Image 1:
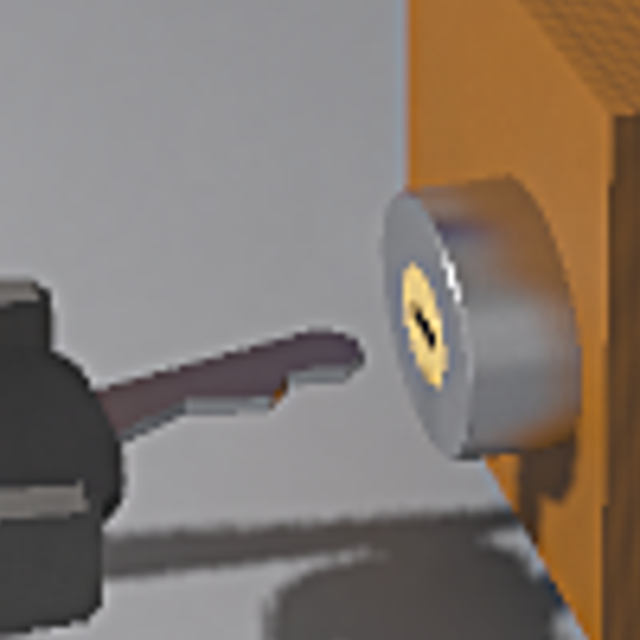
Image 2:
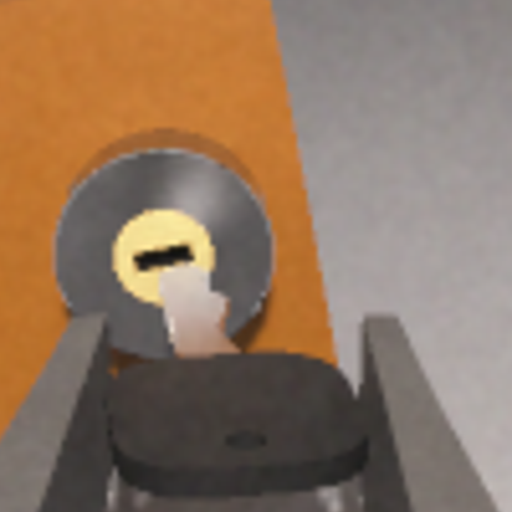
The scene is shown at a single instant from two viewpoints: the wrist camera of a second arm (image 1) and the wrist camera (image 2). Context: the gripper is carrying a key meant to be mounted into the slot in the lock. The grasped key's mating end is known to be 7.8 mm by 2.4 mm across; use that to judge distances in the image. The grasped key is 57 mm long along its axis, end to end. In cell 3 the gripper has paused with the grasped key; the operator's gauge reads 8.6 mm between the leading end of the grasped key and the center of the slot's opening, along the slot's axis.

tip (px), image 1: (359, 351)
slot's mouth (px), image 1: (424, 325)
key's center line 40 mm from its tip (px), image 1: (25, 443)
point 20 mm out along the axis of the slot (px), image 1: (253, 350)
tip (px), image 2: (184, 273)
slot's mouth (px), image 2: (163, 257)
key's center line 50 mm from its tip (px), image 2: (244, 448)
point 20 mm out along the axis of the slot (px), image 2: (160, 306)
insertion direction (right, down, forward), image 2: [-0.05, -0.41, 0.91]
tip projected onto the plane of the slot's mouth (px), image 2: (185, 253)
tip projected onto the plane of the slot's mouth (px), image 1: (433, 340)
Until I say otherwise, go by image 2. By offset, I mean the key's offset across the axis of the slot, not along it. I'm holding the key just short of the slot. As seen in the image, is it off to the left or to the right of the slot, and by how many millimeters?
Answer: To the right, 3.0 mm
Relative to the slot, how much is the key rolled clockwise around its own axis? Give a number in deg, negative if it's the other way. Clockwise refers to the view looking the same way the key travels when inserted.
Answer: 11
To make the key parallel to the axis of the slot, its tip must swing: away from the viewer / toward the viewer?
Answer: away
